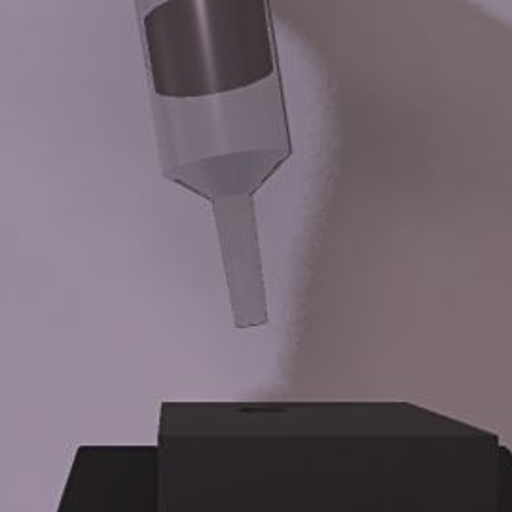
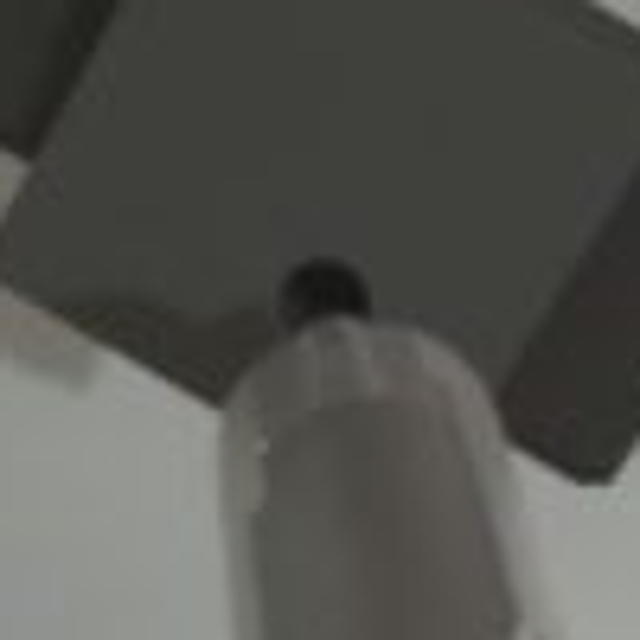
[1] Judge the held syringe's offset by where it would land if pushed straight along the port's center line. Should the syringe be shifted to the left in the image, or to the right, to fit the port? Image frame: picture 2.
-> It should be shifted to the left.

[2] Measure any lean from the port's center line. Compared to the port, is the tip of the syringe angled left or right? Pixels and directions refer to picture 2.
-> Left.

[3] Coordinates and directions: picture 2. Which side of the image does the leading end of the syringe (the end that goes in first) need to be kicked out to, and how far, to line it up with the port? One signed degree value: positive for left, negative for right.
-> -8°

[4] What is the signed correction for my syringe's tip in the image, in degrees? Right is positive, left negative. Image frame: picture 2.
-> 8°

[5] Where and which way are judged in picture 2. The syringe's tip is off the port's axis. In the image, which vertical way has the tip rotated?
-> Up

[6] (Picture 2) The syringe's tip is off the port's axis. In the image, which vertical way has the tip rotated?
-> Up
